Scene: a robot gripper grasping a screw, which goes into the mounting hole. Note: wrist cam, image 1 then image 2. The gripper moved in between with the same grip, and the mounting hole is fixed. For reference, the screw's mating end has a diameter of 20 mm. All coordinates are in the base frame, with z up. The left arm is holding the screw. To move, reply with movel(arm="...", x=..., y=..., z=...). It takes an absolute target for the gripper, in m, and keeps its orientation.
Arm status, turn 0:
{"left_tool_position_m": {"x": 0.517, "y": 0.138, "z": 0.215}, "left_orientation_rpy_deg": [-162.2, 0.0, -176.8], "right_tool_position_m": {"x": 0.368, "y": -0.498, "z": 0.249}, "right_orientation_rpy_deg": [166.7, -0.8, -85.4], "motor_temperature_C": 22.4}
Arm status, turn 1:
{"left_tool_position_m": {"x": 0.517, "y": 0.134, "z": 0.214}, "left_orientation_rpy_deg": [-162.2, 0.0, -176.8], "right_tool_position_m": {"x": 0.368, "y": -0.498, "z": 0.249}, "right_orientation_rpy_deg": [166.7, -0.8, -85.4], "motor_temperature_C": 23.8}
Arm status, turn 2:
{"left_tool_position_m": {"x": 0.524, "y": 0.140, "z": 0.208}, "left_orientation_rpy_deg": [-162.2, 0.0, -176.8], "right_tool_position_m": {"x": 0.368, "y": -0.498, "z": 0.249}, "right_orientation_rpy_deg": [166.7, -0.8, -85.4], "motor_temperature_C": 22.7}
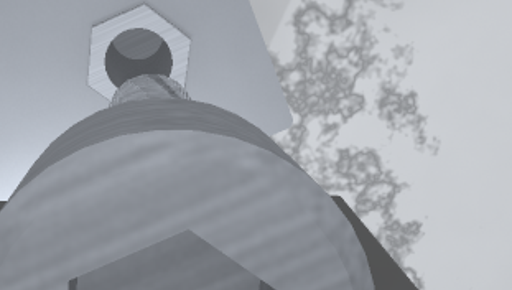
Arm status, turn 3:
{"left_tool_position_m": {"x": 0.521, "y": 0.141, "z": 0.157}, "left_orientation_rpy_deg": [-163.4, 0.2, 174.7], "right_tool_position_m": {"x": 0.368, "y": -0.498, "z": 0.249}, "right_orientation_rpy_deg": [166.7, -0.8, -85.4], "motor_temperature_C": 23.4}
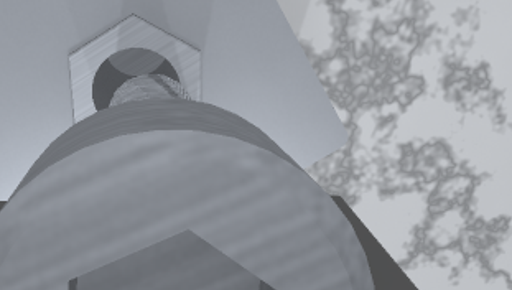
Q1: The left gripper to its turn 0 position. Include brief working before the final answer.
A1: Now at {"x": 0.521, "y": 0.141, "z": 0.157}
Move by {"x": -0.004, "y": -0.003, "z": 0.058}
x: 0.521 - 0.004 = 0.517
y: 0.141 - 0.003 = 0.138
z: 0.157 + 0.058 = 0.215
Answer: movel(arm="left", x=0.517, y=0.138, z=0.215)
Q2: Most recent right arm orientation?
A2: [166.7, -0.8, -85.4]
